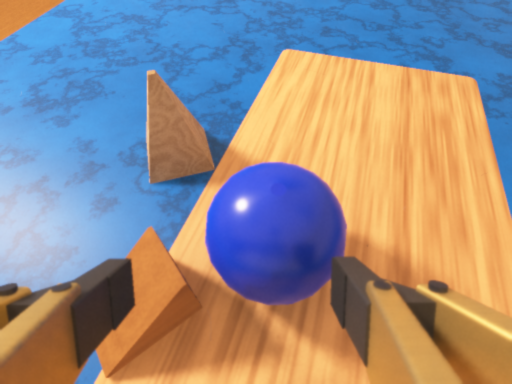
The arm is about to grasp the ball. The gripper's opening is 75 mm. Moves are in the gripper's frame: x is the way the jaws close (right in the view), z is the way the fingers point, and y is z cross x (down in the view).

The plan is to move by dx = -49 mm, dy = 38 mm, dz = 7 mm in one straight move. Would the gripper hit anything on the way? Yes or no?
No
